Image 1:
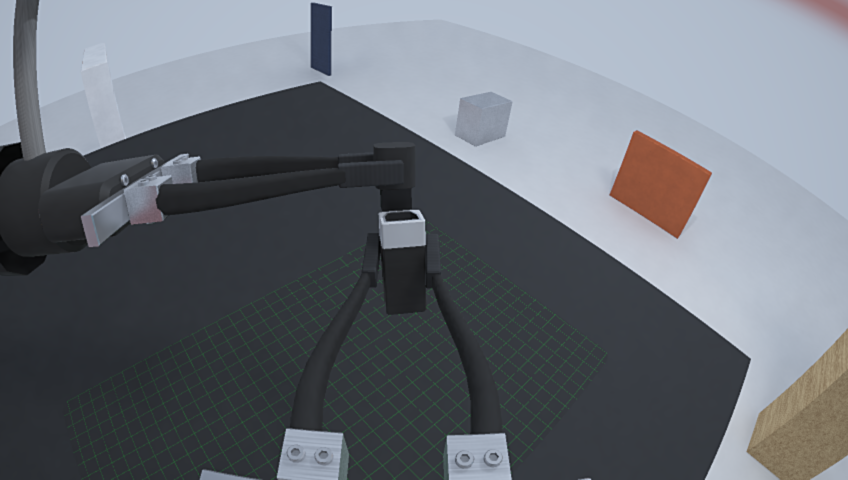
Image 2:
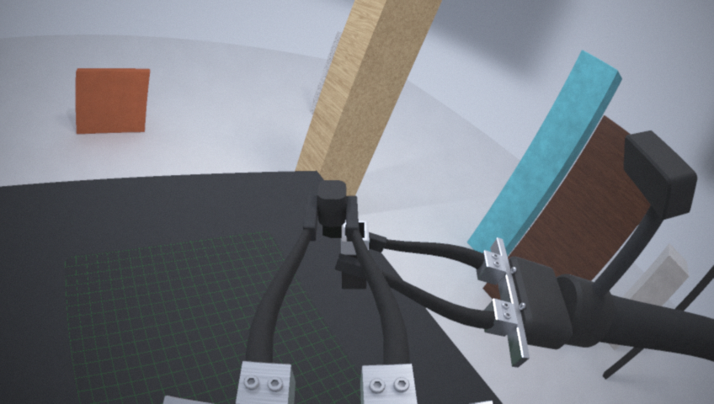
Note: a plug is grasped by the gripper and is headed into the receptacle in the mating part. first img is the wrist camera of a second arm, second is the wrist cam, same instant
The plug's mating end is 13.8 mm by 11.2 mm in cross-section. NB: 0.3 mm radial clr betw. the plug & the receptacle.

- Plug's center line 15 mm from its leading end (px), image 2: [332, 210]
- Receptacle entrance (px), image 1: [401, 216]

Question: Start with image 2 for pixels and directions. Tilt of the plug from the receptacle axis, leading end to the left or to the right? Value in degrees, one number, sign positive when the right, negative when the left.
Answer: -1.3

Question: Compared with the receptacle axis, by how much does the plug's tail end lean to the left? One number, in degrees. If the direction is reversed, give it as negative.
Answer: -1.3

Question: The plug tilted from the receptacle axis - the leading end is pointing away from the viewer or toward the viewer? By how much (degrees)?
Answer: Toward, 0.7°
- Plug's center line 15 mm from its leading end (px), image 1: [394, 176]
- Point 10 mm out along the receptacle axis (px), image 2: [355, 217]
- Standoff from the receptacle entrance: 0.4 mm
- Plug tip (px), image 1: [395, 207]
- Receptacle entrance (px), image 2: [354, 229]
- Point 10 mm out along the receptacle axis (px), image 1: [400, 194]
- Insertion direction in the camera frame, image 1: [0.02, 0.93, 0.37]
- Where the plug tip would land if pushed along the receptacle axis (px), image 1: [395, 207]
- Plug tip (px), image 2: [332, 230]
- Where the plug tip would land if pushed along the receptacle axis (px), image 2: [332, 230]

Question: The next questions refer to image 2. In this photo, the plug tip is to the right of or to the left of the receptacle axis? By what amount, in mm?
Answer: Left, 13.4 mm

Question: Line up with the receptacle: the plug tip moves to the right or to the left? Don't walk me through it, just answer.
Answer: Right
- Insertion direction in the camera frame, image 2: [-0.02, 0.80, 0.61]
